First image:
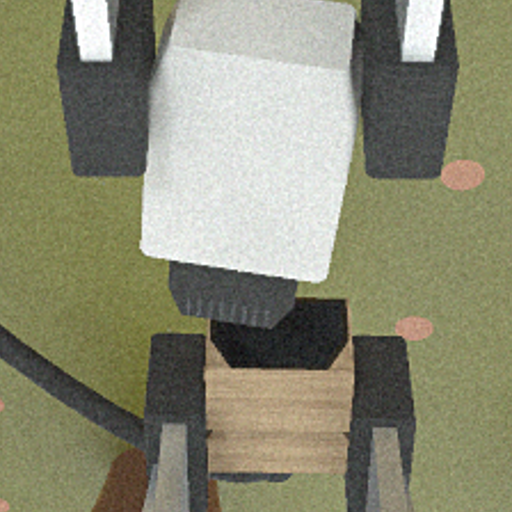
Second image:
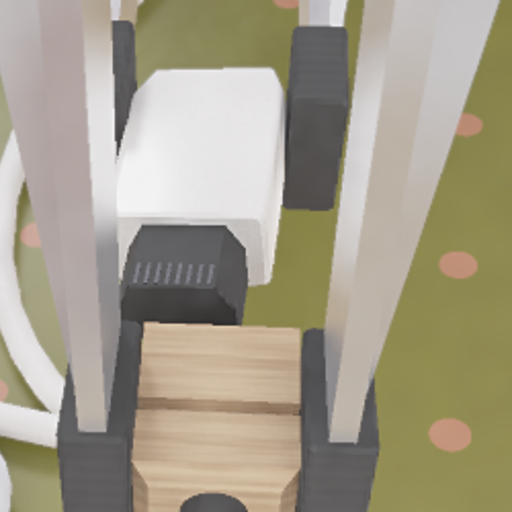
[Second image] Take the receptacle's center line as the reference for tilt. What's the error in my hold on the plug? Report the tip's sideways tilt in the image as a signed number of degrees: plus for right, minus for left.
-5°
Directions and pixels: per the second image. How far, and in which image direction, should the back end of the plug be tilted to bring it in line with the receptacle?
5° to the left
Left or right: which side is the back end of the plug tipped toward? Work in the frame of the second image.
Right
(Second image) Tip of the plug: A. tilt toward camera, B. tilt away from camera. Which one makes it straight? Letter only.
A
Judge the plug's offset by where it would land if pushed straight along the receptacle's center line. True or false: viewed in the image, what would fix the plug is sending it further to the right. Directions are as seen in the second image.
True
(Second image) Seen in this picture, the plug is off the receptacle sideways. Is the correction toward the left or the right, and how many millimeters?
Toward the right, 6.1 mm
